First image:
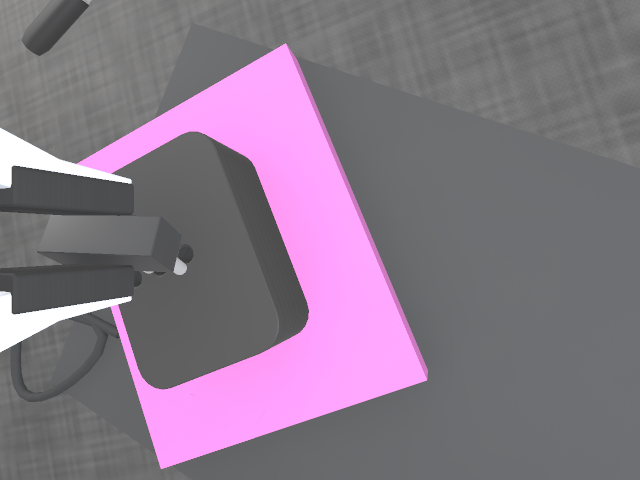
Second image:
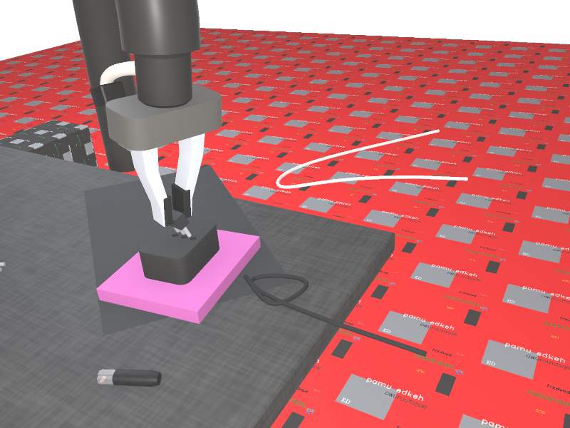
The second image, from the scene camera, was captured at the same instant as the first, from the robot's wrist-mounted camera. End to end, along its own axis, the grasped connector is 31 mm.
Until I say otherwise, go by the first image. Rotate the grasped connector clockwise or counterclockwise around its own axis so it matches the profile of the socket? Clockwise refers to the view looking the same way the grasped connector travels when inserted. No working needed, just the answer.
Counterclockwise
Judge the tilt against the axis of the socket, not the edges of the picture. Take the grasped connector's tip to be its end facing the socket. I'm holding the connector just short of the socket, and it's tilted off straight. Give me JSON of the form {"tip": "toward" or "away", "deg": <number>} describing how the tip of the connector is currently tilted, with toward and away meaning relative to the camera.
{"tip": "away", "deg": 9}
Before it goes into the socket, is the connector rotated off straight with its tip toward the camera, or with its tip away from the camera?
It's rotated with its tip away from the camera.
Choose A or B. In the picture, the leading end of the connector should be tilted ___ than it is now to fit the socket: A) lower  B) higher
B
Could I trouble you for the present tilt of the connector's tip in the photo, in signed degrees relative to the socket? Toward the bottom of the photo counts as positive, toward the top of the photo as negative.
+19°
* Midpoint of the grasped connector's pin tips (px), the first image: x=150, y=267
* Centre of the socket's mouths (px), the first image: x=158, y=267
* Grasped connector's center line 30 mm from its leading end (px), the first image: x=101, y=235
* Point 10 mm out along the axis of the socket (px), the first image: x=140, y=267
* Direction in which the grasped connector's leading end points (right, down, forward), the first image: [0.12, 0.38, 0.92]
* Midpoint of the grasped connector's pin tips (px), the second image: x=183, y=233
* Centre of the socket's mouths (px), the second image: x=184, y=236
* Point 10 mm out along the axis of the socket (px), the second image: x=182, y=229
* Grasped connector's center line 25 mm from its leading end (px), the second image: x=173, y=217
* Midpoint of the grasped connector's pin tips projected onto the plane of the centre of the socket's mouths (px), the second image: x=184, y=236
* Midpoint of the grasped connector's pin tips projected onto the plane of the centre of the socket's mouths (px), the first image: x=157, y=267
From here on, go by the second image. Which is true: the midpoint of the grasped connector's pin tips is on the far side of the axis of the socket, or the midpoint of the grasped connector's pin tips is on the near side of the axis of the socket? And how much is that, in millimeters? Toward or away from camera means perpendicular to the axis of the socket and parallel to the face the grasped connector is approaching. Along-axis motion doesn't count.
0 mm
